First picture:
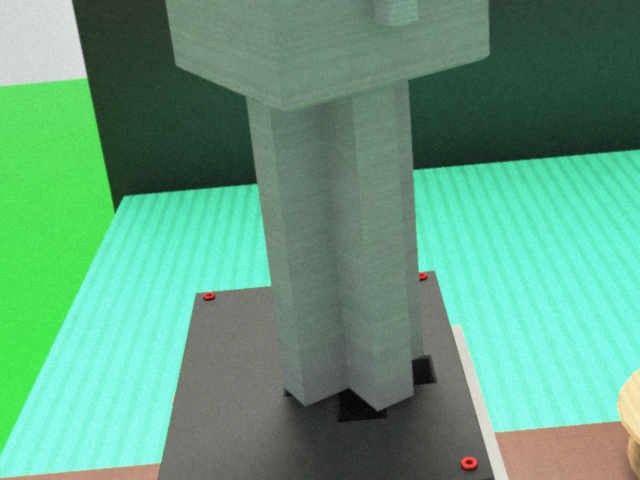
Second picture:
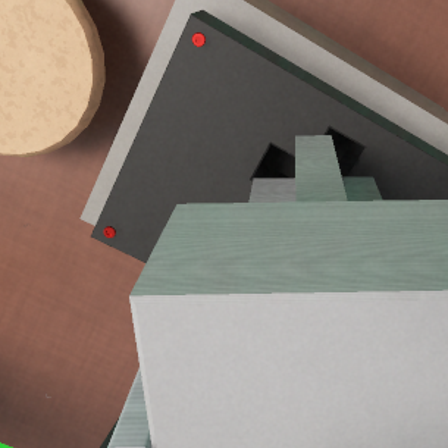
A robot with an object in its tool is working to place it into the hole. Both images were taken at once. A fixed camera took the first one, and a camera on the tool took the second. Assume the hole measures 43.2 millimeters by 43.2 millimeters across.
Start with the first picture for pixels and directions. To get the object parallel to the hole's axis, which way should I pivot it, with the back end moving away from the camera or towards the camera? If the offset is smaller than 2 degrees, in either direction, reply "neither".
neither

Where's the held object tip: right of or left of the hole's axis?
Left

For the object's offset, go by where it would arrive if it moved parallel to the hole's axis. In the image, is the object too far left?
Yes

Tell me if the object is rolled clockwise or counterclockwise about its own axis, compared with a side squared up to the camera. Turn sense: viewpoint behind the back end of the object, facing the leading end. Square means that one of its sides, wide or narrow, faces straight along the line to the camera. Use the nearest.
Counterclockwise

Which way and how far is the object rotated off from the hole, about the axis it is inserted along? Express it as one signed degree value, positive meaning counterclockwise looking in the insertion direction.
+30.2°
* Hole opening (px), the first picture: (358, 375)
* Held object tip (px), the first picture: (355, 370)
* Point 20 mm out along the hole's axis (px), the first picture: (353, 316)
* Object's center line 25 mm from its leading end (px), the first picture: (348, 296)
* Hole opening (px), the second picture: (315, 191)
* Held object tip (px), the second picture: (313, 194)
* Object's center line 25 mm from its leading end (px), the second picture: (315, 219)
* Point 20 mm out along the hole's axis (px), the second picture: (317, 210)
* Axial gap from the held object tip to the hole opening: 1.4 mm
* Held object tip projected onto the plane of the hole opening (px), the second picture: (313, 193)
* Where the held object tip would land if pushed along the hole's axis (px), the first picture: (355, 374)
